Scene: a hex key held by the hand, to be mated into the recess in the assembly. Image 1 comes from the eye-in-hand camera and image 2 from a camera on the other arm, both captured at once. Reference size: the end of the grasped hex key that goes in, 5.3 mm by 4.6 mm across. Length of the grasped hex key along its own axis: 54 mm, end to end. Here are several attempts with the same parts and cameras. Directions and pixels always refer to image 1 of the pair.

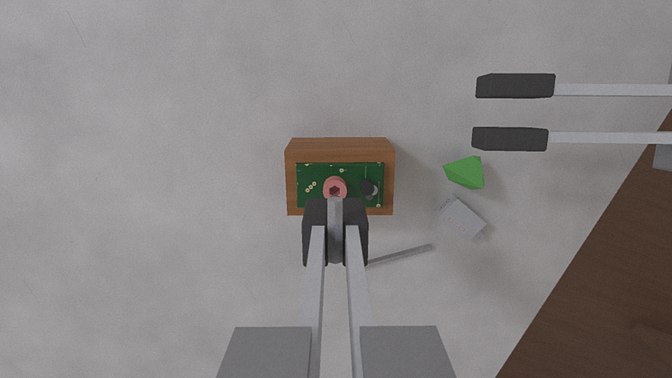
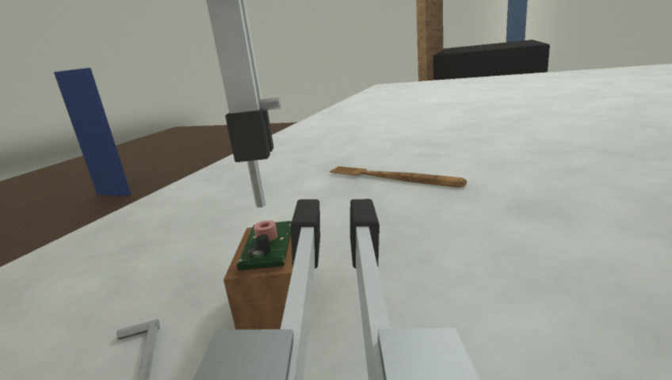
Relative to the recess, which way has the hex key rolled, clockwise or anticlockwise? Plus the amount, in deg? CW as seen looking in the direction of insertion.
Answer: 0 deg
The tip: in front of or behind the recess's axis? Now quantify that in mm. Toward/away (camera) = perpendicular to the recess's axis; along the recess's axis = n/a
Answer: 0 mm

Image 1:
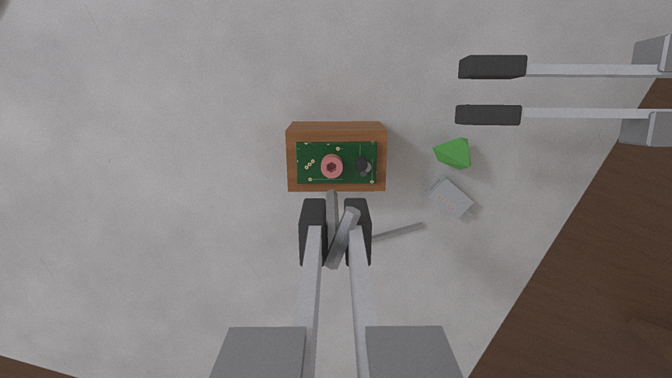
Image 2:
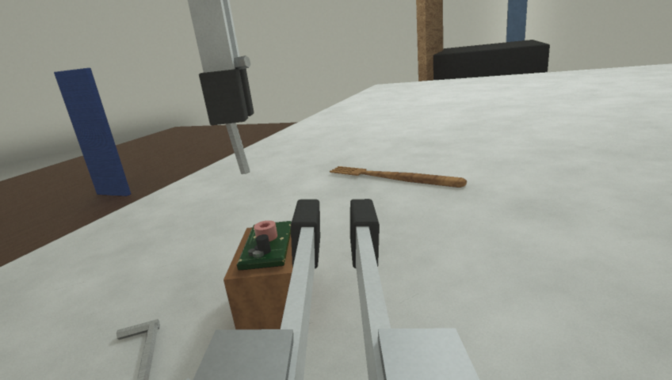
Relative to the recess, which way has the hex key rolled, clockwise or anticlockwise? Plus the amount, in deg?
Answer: Clockwise, 20 deg
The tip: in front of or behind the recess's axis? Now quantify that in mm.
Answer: Behind, 4 mm

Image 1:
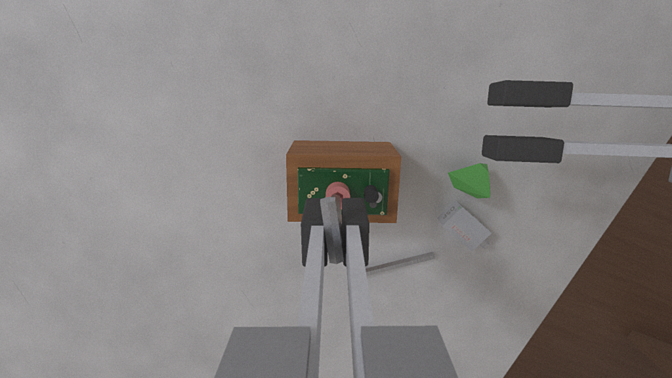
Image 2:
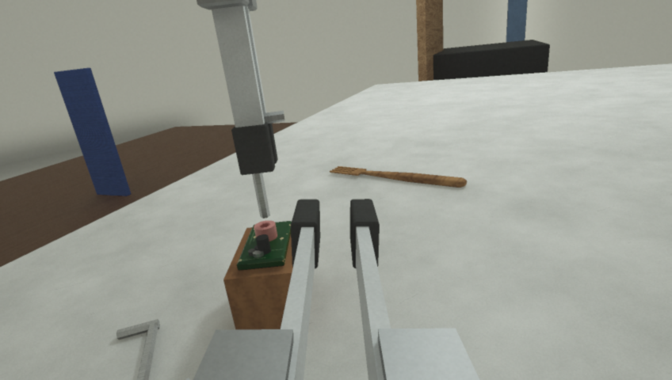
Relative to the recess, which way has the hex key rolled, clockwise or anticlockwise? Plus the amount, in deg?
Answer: Anticlockwise, 9 deg
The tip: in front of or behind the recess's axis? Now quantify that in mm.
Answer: In front, 1 mm

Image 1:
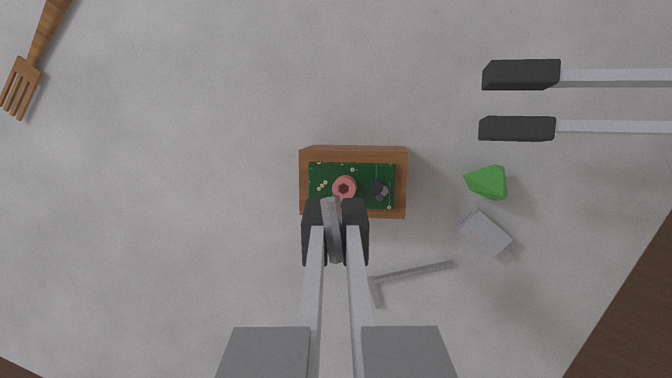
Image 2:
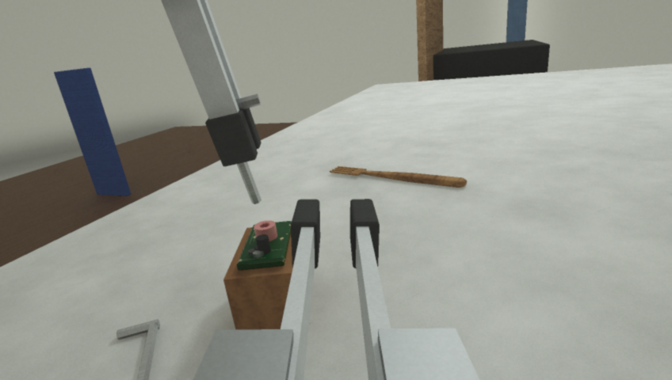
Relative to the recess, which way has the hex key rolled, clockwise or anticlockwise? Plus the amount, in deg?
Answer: Anticlockwise, 7 deg
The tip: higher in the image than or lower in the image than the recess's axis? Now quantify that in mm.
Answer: Lower, 2 mm
